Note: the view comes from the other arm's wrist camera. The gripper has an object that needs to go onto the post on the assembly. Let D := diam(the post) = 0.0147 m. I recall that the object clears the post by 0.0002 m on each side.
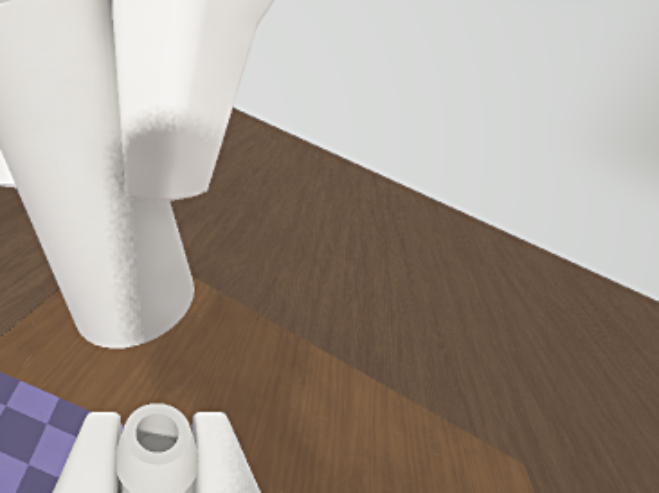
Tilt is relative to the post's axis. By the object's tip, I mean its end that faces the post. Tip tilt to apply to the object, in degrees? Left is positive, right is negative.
+15°
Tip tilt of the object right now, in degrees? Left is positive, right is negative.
-15°
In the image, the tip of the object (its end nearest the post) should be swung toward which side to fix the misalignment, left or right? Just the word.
left
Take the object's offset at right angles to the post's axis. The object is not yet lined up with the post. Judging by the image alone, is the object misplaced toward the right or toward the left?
Toward the left
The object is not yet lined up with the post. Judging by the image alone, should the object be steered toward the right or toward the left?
Toward the right
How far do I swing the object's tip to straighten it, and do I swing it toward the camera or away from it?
2°, toward the camera
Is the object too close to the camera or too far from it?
Too far
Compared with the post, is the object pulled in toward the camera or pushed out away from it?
Pushed out
